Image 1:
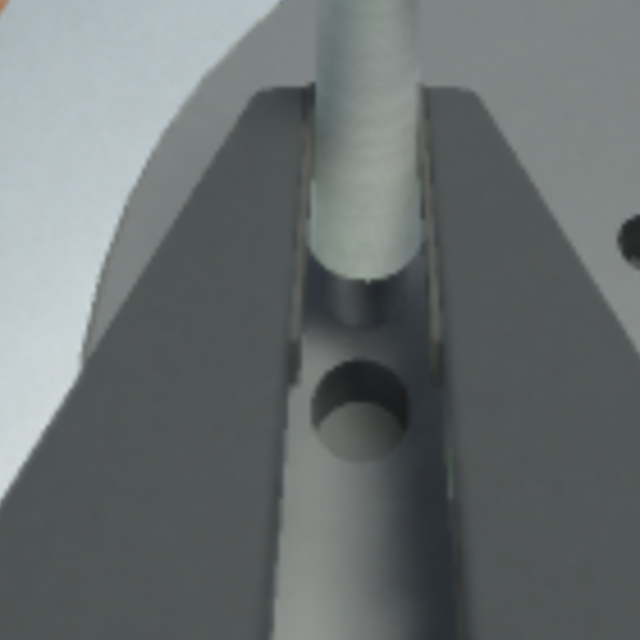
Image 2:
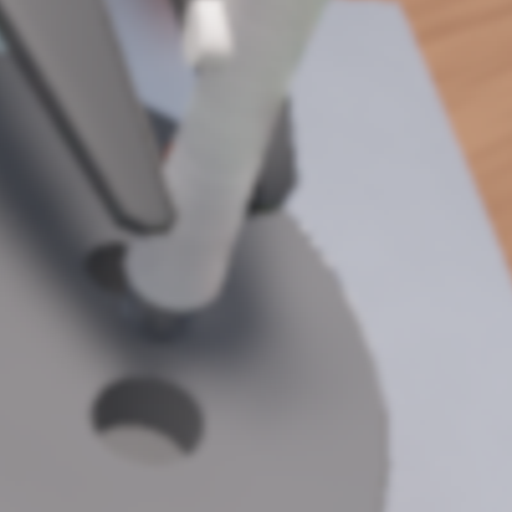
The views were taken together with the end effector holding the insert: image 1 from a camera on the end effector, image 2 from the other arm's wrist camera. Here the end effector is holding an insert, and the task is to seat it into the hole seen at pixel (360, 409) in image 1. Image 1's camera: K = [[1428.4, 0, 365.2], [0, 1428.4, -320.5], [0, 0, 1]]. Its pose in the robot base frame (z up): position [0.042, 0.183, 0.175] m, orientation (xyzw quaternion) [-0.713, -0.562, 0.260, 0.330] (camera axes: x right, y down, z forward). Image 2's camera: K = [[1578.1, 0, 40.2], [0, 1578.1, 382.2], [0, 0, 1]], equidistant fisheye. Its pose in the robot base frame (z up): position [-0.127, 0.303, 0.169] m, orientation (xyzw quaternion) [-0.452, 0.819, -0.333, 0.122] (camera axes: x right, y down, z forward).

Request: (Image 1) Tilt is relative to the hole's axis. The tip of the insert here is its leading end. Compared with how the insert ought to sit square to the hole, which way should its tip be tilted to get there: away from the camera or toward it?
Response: Away from the camera

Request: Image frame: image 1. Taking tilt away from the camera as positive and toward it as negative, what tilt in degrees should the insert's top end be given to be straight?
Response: -9°

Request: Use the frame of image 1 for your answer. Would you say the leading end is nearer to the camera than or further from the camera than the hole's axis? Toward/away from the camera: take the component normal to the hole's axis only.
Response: further

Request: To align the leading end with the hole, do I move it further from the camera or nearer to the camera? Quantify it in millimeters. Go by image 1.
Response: nearer, 11 mm

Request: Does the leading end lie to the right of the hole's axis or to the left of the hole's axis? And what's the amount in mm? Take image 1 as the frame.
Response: 0 mm
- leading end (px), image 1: (363, 292)
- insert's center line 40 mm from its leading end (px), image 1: (367, 15)
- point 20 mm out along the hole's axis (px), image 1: (359, 316)
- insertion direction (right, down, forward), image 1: [0.00, 0.76, 0.65]
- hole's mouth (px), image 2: (123, 268)
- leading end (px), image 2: (156, 316)
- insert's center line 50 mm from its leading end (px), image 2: (257, 42)
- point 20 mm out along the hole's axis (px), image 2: (145, 154)
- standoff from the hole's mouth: 2 mm
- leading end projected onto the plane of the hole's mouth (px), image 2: (154, 328)
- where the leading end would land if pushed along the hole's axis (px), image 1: (363, 302)
